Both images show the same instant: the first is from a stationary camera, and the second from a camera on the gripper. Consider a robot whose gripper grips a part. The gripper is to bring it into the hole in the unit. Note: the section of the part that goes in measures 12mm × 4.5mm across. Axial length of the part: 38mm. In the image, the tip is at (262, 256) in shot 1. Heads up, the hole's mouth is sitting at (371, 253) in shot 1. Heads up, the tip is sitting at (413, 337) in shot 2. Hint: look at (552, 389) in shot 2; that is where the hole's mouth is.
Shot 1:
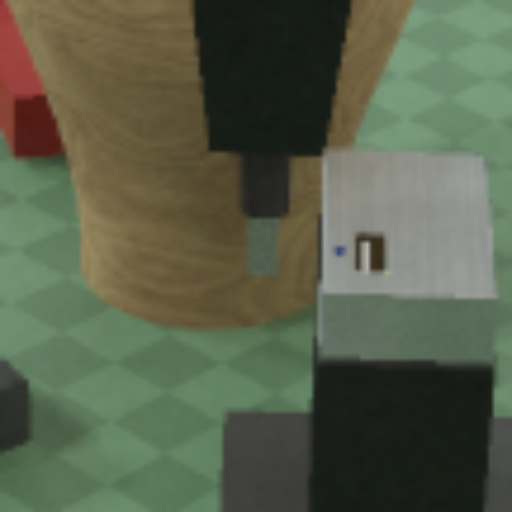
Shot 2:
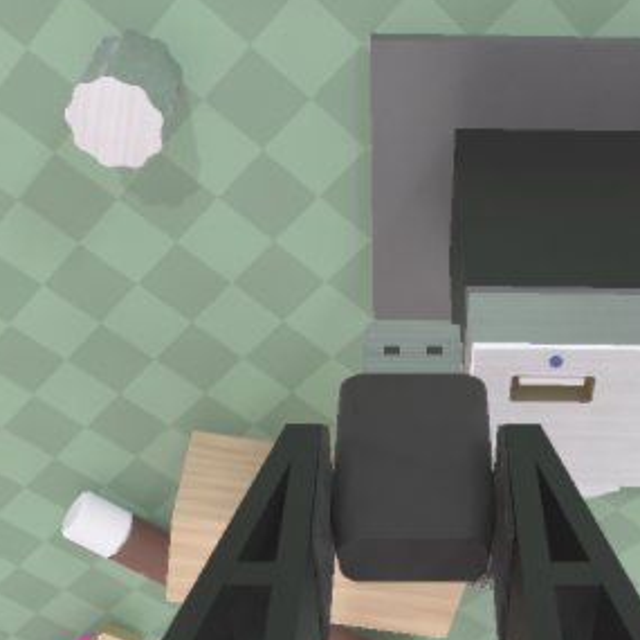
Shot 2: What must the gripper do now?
Shift the part 18.6 mm right and 20.4 mm away from the camera. Then push it straight in.

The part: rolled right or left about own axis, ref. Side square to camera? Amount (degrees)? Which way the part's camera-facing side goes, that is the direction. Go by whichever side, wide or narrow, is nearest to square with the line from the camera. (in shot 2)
0°

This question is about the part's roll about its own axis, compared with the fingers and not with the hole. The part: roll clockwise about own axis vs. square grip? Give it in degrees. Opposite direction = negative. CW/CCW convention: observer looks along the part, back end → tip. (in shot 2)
0
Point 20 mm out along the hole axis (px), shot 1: (376, 150)
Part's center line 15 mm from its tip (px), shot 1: (264, 175)
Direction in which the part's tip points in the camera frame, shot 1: [-0.15, 0.83, 0.54]
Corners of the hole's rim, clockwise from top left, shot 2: (511, 375), (596, 376), (591, 402), (508, 401)
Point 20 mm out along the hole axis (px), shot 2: (566, 483)
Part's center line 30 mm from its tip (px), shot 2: (413, 503)
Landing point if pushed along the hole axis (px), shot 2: (413, 286)
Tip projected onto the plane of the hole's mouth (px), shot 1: (261, 317)
